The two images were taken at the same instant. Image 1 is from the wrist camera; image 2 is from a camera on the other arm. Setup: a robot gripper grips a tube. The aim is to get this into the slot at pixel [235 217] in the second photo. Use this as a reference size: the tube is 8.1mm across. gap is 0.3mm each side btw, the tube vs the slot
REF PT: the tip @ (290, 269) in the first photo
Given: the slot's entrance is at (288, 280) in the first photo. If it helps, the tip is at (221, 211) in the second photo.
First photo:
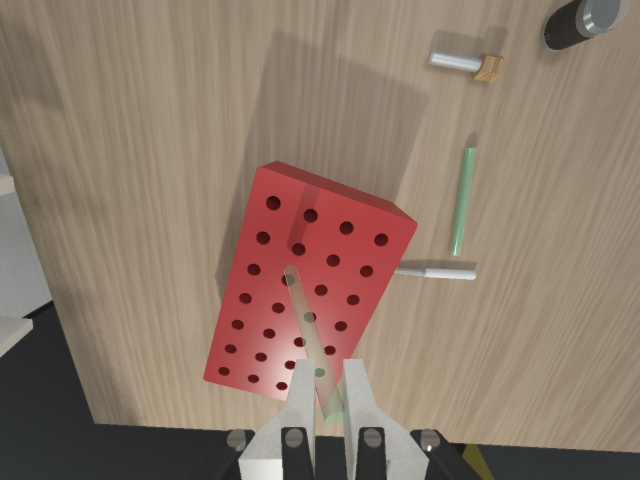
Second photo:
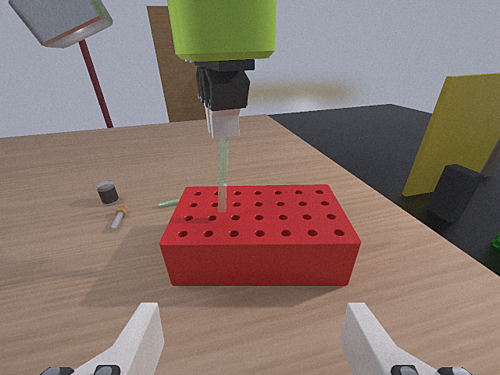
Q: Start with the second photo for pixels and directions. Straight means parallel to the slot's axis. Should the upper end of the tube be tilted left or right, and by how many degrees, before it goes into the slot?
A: Left, 7 degrees
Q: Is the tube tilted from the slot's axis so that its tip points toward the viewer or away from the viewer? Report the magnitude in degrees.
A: 18° toward
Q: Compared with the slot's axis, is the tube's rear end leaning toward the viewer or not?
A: No
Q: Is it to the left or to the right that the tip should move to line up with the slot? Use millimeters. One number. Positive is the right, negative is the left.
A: 13
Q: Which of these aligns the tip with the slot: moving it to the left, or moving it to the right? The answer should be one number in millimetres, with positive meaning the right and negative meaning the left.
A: 13
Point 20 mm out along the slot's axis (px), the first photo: (284, 296)
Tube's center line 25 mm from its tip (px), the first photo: (298, 296)
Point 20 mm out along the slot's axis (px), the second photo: (234, 200)
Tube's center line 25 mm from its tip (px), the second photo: (222, 186)
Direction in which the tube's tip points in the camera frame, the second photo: [-0.05, 0.97, 0.22]
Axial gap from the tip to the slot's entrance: 9 mm
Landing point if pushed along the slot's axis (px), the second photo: (222, 218)
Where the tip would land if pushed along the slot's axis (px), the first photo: (291, 263)
